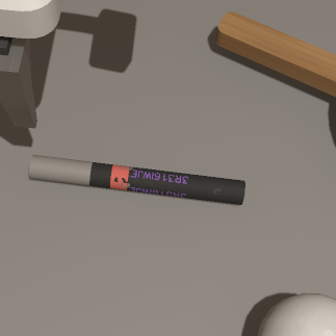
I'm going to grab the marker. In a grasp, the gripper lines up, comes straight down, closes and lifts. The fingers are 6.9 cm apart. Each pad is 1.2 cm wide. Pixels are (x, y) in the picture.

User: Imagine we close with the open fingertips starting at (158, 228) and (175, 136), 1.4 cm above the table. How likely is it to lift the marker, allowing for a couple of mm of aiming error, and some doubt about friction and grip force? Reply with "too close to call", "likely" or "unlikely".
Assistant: unlikely
